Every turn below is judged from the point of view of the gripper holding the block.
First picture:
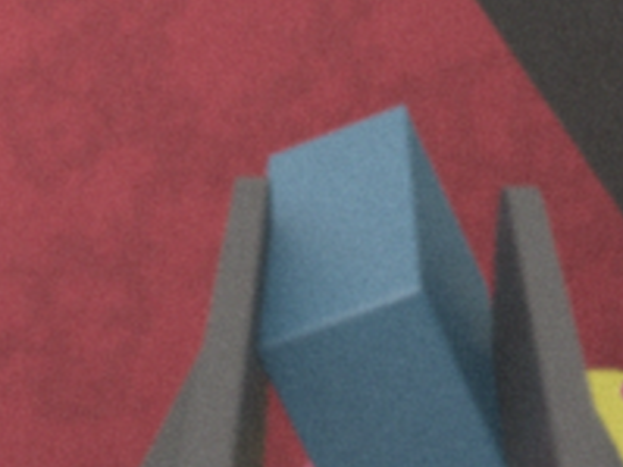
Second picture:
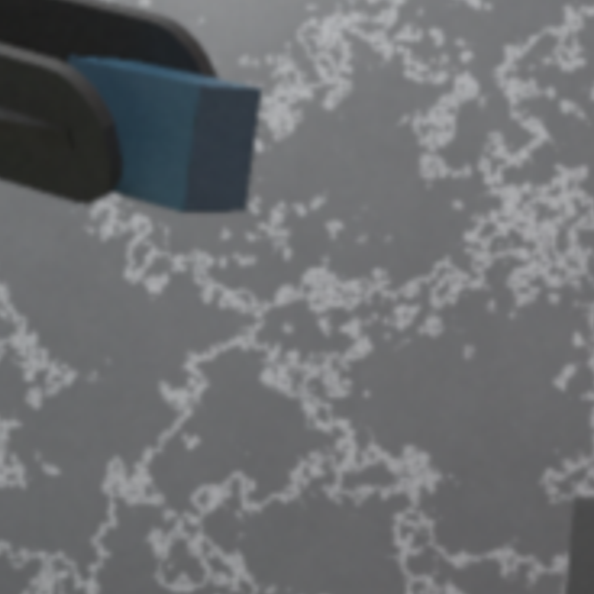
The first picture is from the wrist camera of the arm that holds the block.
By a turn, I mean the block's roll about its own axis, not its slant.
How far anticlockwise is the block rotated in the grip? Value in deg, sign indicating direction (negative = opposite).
+24.3
